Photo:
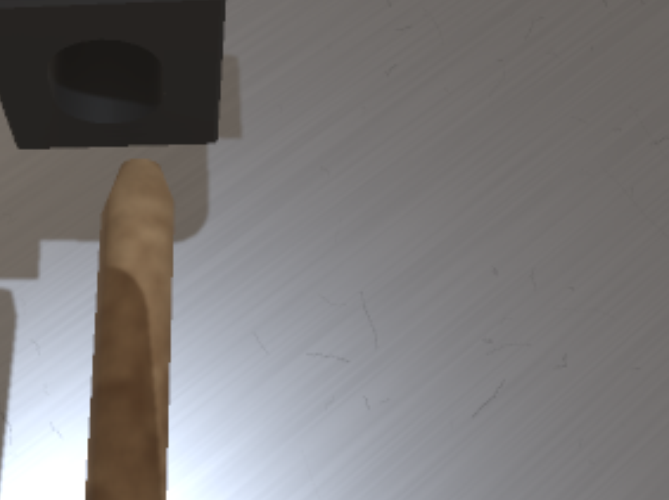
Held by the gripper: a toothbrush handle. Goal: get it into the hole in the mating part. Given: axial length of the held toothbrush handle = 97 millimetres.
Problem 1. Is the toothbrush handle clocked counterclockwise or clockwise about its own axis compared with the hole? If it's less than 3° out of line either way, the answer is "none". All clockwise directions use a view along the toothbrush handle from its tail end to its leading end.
clockwise

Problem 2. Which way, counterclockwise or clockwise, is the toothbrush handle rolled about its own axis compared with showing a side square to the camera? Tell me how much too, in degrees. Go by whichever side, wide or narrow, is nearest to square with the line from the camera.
clockwise, 11°

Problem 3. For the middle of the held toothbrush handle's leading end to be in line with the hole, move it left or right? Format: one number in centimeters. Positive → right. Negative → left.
-0.29

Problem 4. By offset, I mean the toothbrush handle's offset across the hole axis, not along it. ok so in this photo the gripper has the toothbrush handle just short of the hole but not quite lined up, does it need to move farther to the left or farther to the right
farther to the left

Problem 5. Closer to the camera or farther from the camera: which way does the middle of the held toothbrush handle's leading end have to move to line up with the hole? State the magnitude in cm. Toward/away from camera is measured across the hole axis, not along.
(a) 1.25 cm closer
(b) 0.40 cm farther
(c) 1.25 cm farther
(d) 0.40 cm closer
a

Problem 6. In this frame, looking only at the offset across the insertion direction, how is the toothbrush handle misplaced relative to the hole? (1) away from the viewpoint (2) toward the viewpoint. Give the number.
1

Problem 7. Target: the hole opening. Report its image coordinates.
[106, 84]

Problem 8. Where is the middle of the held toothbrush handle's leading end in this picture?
[138, 172]

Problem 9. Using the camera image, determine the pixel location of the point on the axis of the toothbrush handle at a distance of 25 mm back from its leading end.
[127, 434]

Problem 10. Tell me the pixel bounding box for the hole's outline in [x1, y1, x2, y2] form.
[46, 39, 164, 123]

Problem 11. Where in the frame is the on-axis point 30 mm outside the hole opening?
[101, 446]

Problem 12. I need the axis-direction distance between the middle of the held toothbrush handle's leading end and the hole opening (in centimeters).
0.17 cm

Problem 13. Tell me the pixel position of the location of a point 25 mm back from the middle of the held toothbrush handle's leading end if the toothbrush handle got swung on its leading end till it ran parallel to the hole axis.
[138, 434]

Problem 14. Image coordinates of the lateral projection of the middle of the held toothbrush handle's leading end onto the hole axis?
[106, 103]

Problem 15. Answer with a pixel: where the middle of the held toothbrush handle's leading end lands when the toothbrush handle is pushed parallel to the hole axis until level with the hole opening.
[138, 155]
